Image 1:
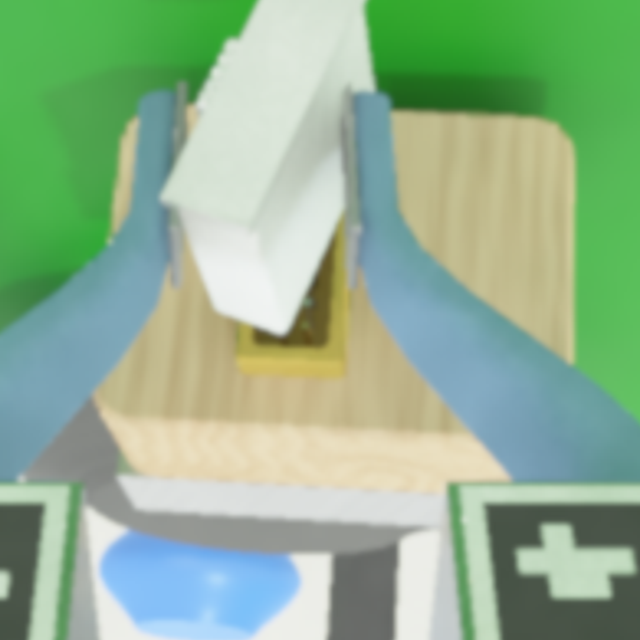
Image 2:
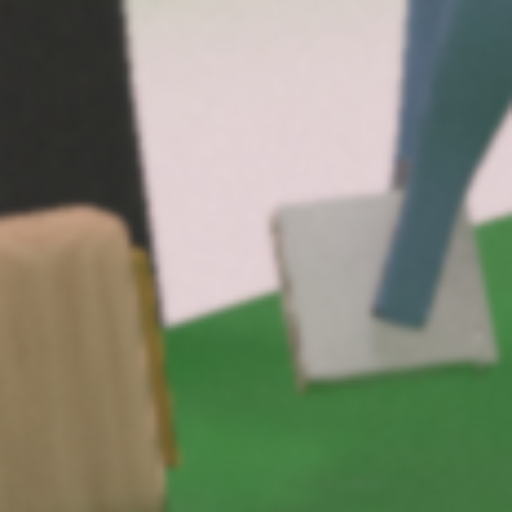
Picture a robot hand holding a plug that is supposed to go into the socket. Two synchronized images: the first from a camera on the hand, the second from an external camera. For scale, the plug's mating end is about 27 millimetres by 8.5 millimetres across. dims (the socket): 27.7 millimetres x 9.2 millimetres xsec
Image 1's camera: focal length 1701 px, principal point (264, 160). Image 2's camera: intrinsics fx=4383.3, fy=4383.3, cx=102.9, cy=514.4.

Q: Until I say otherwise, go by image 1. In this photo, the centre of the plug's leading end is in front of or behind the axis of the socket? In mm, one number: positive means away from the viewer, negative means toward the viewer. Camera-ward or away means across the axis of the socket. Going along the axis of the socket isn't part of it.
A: -5.7
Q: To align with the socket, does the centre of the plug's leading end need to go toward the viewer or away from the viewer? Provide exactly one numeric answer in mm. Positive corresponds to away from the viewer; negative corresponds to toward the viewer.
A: 5.7
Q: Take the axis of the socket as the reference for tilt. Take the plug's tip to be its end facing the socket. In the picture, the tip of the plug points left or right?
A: right
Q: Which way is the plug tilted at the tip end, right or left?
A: Right
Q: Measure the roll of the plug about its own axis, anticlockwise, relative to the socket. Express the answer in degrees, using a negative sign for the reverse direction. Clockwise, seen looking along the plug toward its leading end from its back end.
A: -19
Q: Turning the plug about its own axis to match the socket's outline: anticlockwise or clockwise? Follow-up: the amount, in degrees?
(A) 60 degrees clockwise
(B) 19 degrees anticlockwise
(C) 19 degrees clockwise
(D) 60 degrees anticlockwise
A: B
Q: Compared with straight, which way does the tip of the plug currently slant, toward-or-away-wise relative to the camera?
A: Toward the camera
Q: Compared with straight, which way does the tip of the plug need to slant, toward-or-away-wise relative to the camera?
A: Away from the camera
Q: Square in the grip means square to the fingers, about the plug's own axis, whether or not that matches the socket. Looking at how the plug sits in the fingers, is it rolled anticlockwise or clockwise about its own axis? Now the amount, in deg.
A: Clockwise, 24 degrees
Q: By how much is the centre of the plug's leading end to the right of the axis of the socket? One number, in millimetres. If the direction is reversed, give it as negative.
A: 0.5
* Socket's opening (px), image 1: (298, 238)
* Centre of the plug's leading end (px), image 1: (298, 215)
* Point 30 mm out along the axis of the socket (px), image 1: (279, 126)
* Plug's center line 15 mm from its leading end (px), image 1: (282, 150)
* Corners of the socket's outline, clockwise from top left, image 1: (269, 135), (343, 137), (328, 349), (250, 345)
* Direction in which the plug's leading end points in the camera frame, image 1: [0.13, 0.46, 0.88]
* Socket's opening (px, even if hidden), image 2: (159, 357)
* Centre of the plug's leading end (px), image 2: (287, 300)
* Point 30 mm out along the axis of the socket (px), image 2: (361, 324)
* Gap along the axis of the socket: 19.5 mm
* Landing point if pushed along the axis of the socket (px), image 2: (155, 321)
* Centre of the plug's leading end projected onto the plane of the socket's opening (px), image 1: (309, 281)
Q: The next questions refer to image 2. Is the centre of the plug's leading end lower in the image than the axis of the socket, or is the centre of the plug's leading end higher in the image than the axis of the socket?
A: Higher
